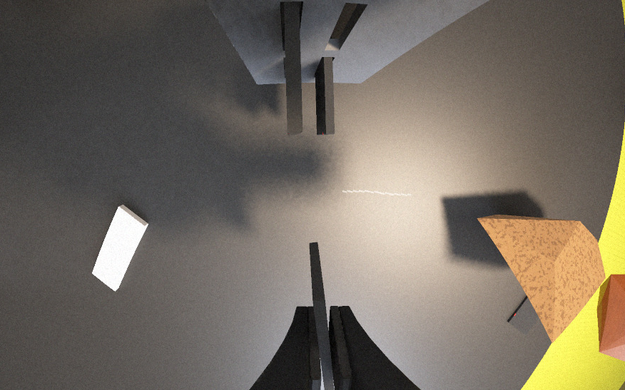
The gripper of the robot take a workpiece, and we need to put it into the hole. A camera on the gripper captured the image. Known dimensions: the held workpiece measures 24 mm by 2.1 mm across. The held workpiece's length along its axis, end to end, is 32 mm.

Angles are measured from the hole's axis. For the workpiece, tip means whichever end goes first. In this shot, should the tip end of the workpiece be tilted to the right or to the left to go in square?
It should be tilted to the right.
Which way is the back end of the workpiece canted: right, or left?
It's canted right.
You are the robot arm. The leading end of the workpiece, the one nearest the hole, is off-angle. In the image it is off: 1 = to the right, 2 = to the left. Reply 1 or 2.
2
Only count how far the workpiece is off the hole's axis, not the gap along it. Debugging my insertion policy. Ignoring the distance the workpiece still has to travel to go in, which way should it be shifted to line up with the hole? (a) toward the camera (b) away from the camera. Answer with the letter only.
a
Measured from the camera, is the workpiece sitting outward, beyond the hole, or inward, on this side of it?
Outward
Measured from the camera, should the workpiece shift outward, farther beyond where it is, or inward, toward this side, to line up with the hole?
Inward
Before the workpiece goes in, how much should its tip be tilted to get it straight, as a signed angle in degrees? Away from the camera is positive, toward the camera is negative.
+4°
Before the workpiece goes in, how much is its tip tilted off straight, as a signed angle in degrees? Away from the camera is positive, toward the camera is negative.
-4°
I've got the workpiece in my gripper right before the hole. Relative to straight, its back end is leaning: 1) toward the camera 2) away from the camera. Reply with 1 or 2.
2
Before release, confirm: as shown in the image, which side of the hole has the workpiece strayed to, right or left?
Left
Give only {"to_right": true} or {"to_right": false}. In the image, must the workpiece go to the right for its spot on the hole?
{"to_right": true}
